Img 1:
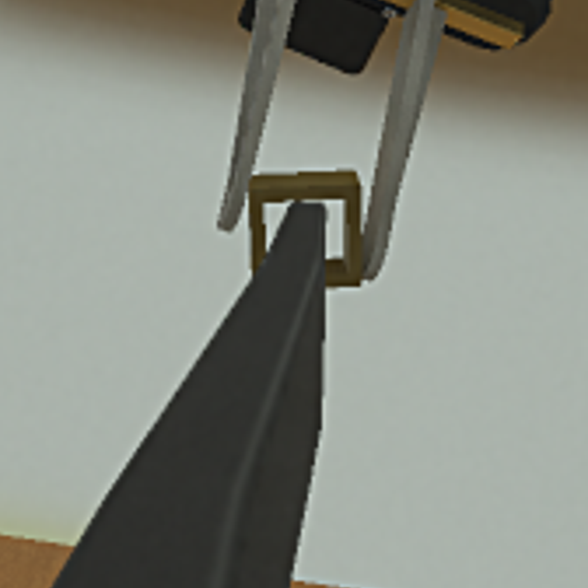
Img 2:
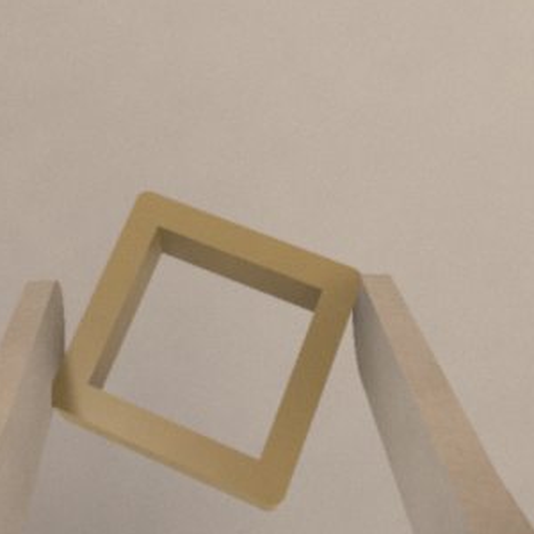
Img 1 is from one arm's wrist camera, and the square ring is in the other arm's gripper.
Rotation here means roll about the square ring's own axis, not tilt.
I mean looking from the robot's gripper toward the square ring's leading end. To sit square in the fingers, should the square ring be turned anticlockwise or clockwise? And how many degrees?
24 degrees anticlockwise
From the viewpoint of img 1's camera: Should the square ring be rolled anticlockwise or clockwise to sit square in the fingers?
Clockwise
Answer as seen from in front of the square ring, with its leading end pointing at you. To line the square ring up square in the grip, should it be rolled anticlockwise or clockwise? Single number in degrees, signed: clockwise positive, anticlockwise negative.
24
